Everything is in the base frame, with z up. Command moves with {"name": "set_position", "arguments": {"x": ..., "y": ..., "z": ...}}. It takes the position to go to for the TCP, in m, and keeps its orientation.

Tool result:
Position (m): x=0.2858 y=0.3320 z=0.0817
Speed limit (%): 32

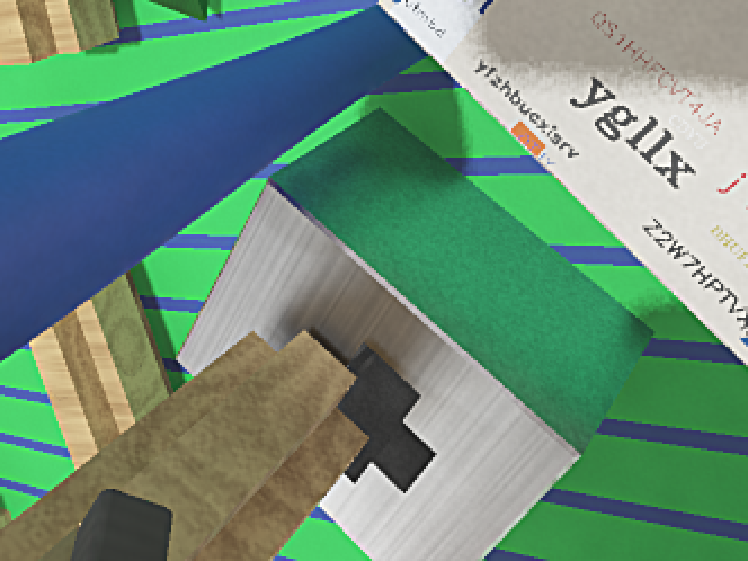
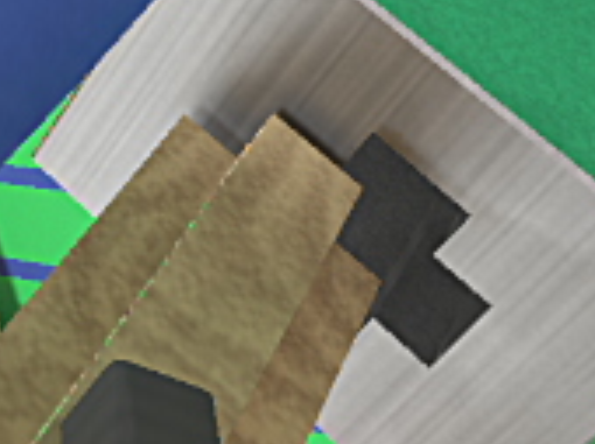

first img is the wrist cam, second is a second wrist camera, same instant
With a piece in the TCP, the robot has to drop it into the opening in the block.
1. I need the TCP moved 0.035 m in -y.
{"name": "set_position", "arguments": {"x": 0.2858, "y": 0.2970, "z": 0.0817}}

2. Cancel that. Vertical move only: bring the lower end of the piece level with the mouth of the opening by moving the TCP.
{"name": "set_position", "arguments": {"x": 0.2858, "y": 0.3320, "z": 0.0779}}
